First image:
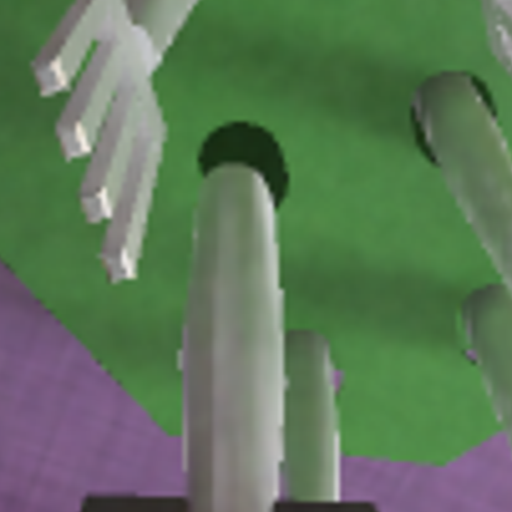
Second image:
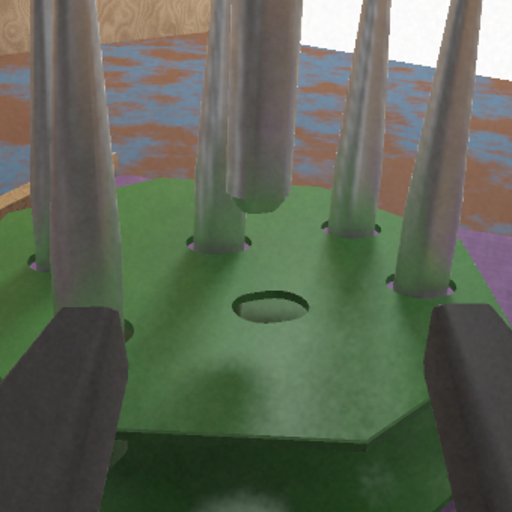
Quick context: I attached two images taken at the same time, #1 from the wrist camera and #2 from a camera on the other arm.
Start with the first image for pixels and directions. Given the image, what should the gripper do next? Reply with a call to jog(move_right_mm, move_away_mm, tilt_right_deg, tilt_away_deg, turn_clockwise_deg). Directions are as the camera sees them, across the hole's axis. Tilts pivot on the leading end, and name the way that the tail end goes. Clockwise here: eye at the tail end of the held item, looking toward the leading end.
jog(0.9, 4.3, 0, 1, 1)
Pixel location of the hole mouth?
(243, 171)
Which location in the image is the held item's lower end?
(237, 199)
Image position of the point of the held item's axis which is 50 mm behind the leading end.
(233, 351)
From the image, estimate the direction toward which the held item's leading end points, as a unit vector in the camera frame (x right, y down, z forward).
[0.02, -0.56, 0.83]
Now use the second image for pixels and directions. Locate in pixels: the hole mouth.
(270, 306)
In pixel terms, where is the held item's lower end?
(257, 207)
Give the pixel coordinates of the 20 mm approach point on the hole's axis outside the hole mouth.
(276, 226)
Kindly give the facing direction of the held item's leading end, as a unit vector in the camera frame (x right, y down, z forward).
[-0.05, 0.92, 0.40]
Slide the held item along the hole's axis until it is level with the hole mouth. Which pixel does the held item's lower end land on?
(252, 307)
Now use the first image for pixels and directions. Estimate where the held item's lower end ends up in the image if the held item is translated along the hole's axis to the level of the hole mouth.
(239, 147)
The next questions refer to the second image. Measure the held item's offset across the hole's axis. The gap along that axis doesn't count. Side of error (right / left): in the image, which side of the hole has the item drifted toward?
Left
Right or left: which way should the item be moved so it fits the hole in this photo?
right
